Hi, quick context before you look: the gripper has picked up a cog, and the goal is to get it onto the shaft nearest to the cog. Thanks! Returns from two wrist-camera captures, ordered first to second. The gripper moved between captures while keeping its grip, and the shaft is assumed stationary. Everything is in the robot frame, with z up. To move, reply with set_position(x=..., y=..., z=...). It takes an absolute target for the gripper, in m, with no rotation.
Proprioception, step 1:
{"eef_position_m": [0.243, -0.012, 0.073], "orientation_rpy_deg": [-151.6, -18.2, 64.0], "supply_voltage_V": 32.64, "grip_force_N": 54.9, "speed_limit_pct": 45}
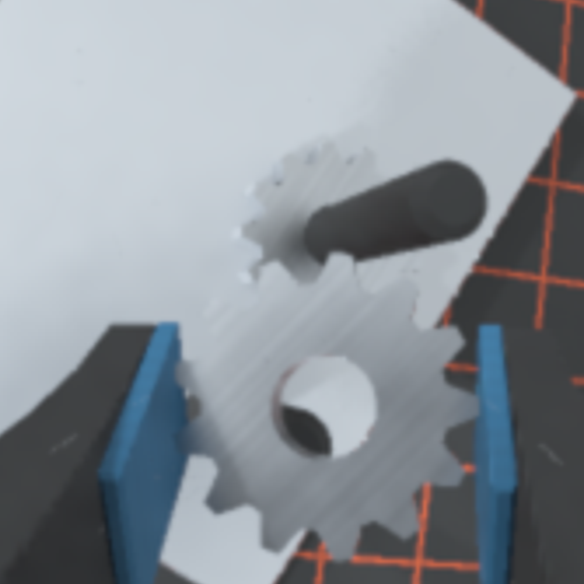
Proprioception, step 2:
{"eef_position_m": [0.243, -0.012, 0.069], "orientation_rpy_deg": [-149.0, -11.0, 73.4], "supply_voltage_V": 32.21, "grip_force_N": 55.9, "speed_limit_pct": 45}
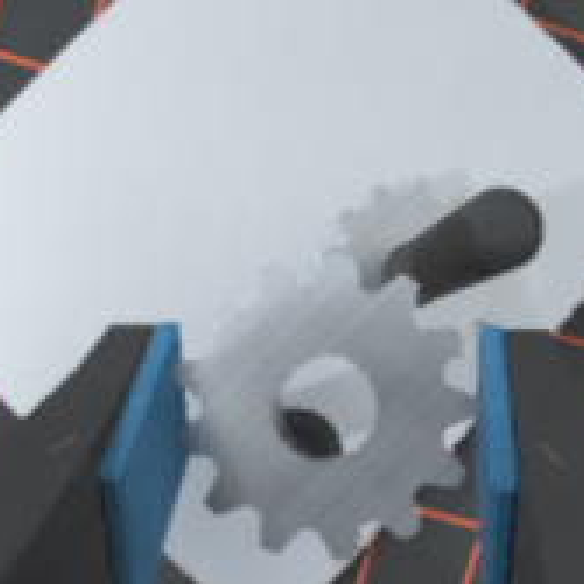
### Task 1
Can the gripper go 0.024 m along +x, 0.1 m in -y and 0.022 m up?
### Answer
set_position(x=0.267, y=-0.112, z=0.091)
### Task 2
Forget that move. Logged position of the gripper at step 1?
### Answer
[0.243, -0.012, 0.073]
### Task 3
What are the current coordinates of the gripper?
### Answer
[0.243, -0.012, 0.069]
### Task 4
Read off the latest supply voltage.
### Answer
32.21 V
